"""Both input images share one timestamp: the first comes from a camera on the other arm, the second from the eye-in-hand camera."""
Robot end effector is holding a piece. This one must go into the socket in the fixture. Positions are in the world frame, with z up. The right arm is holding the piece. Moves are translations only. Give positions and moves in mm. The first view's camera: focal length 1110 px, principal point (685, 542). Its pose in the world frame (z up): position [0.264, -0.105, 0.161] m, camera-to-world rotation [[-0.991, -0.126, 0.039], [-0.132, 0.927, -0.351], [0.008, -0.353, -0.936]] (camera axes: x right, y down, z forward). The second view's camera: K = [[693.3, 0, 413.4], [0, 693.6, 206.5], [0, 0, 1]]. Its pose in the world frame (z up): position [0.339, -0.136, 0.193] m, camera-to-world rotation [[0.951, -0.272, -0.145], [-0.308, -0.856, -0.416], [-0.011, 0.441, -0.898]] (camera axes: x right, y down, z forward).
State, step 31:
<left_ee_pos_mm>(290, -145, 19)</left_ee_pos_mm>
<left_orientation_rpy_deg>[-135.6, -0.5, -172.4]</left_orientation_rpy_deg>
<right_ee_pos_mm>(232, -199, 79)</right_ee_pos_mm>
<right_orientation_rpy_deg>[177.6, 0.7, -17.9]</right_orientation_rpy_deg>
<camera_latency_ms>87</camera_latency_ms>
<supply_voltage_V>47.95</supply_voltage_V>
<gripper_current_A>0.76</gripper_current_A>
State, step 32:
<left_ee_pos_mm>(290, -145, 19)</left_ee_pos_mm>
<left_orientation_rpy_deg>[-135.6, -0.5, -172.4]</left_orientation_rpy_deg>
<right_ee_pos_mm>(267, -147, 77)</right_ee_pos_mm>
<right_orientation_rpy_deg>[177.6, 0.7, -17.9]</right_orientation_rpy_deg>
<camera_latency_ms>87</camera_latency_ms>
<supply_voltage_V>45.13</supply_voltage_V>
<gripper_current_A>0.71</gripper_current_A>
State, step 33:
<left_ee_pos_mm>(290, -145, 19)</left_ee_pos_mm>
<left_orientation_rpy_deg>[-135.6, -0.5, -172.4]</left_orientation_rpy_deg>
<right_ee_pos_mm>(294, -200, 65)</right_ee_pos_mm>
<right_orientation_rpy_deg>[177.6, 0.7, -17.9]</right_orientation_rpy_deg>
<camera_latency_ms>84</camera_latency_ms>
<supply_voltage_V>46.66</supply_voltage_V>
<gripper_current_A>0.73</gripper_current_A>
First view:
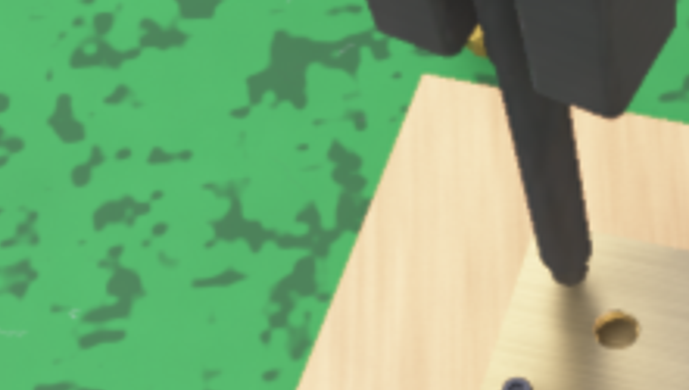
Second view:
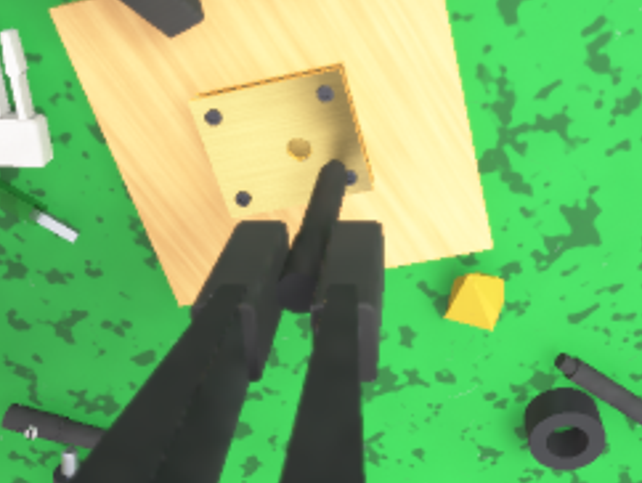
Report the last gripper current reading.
0.73 A
